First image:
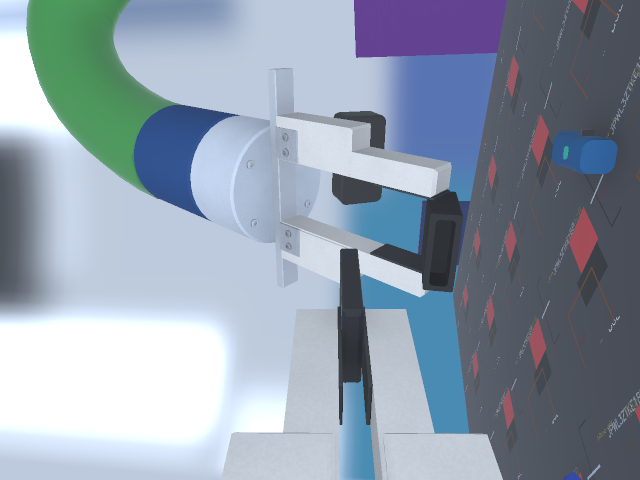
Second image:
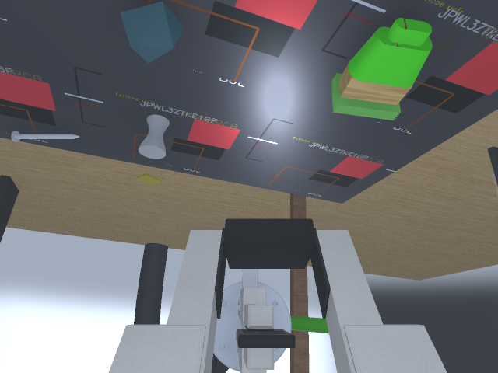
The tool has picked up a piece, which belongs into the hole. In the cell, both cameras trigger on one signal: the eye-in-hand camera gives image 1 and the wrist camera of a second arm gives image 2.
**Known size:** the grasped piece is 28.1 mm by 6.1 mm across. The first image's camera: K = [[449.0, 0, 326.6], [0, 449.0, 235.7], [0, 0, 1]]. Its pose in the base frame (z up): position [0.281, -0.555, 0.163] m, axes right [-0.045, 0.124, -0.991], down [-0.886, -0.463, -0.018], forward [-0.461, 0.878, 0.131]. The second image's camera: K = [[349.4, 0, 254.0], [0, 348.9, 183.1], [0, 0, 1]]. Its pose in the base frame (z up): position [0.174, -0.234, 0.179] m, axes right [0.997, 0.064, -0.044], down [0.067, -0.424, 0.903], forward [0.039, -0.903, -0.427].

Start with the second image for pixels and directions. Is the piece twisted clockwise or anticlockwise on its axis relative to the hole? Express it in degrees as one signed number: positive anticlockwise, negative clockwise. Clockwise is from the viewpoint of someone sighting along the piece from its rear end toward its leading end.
0

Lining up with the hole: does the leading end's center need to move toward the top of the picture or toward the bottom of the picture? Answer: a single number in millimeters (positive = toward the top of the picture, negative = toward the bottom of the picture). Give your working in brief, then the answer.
Leading end at (267, 341), hole at (267, 255)
Gap along the axis ≈ 28.4 mm
Pushed straight in, it lands at (269, 337)
Its miss has a component of 81.8 px toward the bottom of the picture
Scale that way ≈ 2.36 px/mm
Offset = 81.8 / 2.36 = 34.7 mm
So: +34.7

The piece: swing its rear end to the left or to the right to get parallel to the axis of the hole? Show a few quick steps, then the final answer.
Leading end at (267, 341)
30 mm back along its center line: (261, 335)
If it were straight, that would be at (265, 345)
The difference has a component of 4.2 px to the left
At about 1.77 px/mm, that's 4.2 / 1.77 = 2.4 mm
Its rear end leans asin(2.4 / 30) = 5° that way, so its leading end points to the right
So: Right

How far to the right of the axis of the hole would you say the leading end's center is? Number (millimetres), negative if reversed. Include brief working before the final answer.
Leading end at (267, 341), hole at (267, 255)
Gap along the axis ≈ 28.4 mm
Pushed straight in, it lands at (269, 337)
Its miss has a component of 0.9 px to the right
Scale that way ≈ 2.29 px/mm
Offset = 0.9 / 2.29 = 0.4 mm
So: +0.4

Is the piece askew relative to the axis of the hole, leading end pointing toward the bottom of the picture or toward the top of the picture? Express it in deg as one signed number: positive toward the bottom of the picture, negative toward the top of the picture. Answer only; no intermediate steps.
+9

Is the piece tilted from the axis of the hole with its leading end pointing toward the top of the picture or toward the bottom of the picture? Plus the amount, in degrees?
Down, 9°
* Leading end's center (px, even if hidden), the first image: (348, 280)
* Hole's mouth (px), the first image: (442, 254)
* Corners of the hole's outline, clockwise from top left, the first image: (436, 219), (456, 221), (447, 286), (428, 285)
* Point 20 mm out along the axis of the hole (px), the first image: (445, 278)
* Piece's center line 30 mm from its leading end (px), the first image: (351, 336)
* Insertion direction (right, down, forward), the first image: [0.17, -0.40, 0.90]
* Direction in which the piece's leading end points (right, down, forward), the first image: [0.01, -0.48, 0.88]
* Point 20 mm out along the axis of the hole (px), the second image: (265, 266)
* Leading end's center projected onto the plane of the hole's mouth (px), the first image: (356, 246)

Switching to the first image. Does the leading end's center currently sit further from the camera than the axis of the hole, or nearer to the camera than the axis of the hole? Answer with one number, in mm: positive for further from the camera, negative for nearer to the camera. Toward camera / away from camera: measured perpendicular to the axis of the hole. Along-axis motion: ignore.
-1.2

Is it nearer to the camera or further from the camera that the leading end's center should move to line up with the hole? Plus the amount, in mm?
Further, 1.2 mm
